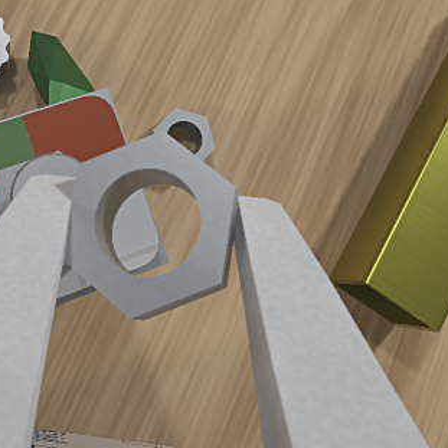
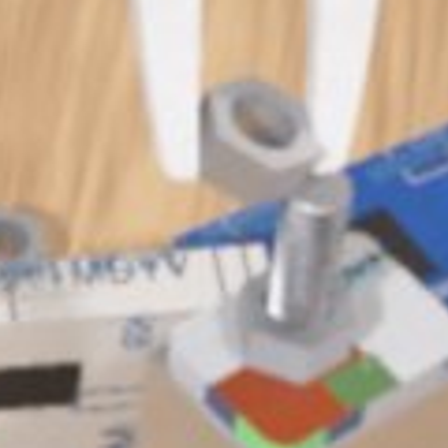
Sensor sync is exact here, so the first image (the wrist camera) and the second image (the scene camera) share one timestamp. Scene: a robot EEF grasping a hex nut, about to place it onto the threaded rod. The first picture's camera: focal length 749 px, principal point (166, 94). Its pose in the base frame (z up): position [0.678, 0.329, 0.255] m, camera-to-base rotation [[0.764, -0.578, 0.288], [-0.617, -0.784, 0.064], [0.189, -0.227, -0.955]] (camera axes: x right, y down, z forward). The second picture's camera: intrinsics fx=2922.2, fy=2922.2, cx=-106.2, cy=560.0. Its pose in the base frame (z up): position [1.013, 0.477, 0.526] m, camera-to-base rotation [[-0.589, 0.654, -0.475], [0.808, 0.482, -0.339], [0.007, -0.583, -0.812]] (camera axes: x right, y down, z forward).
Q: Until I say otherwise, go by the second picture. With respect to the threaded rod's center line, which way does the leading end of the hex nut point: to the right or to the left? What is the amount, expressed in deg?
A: left, 18.8 degrees
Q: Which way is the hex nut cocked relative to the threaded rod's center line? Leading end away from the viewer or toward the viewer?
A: toward
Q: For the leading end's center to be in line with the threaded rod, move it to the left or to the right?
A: right
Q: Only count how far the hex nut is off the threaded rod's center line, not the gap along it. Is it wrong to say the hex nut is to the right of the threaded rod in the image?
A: Yes
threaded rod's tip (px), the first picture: (53, 195)
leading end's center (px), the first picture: (159, 232)
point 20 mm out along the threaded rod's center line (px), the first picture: (62, 177)
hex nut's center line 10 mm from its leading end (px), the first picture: (147, 221)
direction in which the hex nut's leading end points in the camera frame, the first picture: [0.14, 0.30, 0.94]
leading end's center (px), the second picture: (238, 161)
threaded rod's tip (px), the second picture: (319, 186)
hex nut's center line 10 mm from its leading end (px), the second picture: (263, 122)
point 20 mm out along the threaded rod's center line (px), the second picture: (334, 104)
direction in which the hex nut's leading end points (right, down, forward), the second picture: [-0.34, 0.56, 0.76]
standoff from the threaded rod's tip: 4.6 mm
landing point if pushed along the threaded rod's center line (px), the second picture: (235, 180)
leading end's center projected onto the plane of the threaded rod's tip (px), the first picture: (153, 234)
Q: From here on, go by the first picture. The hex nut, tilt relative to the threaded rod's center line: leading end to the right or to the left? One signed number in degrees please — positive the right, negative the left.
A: +18.8
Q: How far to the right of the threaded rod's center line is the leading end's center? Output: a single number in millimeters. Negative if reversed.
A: +13.6
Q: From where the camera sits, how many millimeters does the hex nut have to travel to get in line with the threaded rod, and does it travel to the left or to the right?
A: 13.6 mm, to the left
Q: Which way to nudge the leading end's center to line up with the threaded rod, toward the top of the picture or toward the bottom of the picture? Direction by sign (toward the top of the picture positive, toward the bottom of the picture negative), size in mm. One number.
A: +5.0
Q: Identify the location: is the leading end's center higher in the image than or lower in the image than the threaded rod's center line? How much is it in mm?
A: lower, 5.0 mm
